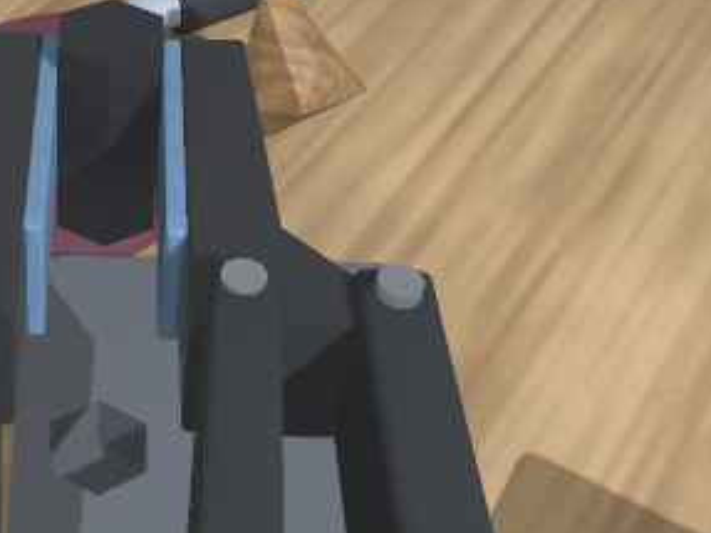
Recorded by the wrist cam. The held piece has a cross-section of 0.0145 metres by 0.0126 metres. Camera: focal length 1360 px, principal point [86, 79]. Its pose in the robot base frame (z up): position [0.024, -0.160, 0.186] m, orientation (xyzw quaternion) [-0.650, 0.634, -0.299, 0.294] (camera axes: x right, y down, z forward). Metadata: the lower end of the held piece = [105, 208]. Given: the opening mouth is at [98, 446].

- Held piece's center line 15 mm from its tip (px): [108, 119]
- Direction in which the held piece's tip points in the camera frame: [-0.02, 0.80, 0.60]
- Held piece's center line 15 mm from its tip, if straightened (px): [108, 124]
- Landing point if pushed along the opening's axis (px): [98, 411]
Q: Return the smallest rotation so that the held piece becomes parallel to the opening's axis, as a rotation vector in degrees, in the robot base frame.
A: [0, -3, 0]
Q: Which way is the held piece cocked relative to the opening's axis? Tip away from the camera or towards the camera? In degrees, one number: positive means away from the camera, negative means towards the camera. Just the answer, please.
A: -3
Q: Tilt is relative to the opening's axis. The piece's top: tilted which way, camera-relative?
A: Away from the camera.
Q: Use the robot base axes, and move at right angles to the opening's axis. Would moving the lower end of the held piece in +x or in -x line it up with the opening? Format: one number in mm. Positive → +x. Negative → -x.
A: -6
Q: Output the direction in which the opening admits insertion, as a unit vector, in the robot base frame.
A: [0.00, 0.00, -1.00]
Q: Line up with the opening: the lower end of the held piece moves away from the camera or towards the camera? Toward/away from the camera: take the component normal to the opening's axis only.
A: Towards
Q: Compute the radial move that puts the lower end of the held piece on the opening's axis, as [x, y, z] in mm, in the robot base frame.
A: [-6.3, -0.1, 0.0]
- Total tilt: 3 deg
